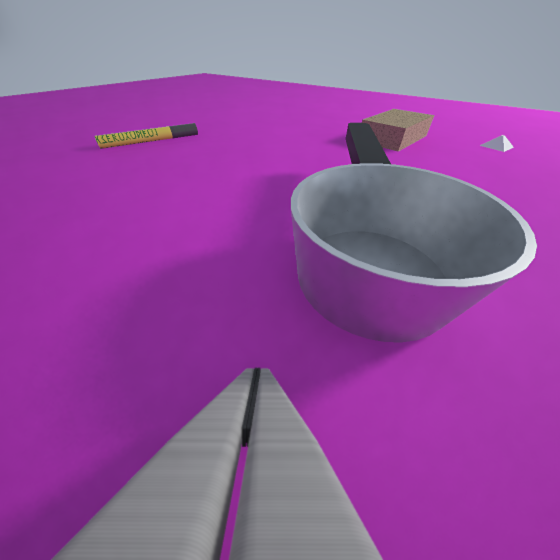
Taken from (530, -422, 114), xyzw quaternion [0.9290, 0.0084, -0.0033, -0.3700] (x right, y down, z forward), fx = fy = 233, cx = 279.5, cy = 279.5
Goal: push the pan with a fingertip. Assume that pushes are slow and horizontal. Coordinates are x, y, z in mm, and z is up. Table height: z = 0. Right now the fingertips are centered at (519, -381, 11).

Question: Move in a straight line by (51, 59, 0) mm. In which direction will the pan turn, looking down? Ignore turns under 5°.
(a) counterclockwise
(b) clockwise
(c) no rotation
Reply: c

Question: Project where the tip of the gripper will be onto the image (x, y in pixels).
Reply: (349, 278)

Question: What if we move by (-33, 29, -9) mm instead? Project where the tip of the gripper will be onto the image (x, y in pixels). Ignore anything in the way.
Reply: (203, 326)
